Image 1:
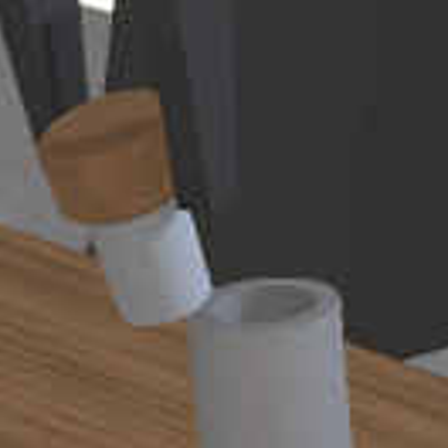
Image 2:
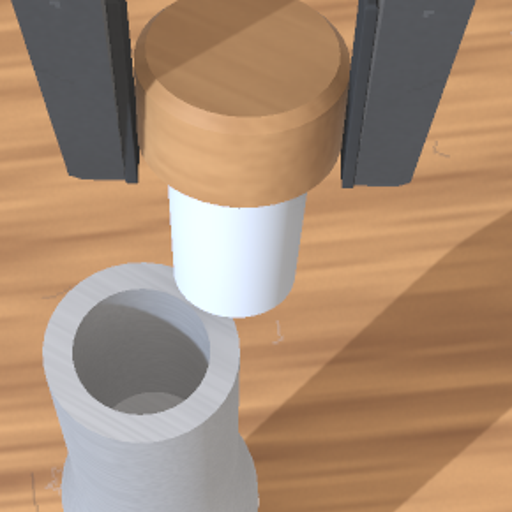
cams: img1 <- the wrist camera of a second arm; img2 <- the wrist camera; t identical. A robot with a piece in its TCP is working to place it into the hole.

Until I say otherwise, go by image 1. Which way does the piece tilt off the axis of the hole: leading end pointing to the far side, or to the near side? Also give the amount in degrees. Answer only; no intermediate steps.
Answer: 9 degrees to the far side
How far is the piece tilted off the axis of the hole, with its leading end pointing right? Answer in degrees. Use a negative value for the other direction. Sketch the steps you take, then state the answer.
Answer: Leading end at [165, 299]
20 mm back along its center line: [120, 169]
If it were straight, that would be at [150, 153]
The difference has a component of 30.1 px left
At about 7.85 px/mm, that's 30.1 / 7.85 = 3.8 mm
Its tail end leans asin(3.8 / 20) = 11° that way, so its leading end points right
So: +11
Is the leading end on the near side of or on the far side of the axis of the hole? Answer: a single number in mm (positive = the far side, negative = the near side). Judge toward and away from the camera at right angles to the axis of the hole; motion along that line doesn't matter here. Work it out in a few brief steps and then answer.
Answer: Image 1: leading end at [165, 299], hole at [262, 304]
Image 2: leading end at [234, 271], hole at [141, 351]
Let g be the gap along the axis, d the offset away from image 1's camera, and s the offset to the right in image 1
s ≈ -12.5 mm
In image 1 it looks 1.9 mm out along the axis: 0.94 g + 0.34 d + 0.01 s = 1.9
In image 2 it looks 6.9 mm out along the axis: 0.44 g - 0.71 d - 0.55 s = 6.9
Solving: g = 1.8 mm, d = 1.1 mm
So: +1.1
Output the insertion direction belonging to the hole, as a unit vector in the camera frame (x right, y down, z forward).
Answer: [0.14, 0.92, 0.38]
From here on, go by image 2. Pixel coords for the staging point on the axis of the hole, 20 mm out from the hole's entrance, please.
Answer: [128, 250]
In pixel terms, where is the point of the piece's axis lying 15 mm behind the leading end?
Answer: [238, 156]
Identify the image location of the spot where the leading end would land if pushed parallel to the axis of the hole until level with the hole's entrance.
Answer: [234, 279]
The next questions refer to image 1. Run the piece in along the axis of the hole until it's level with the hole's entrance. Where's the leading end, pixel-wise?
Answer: [167, 311]
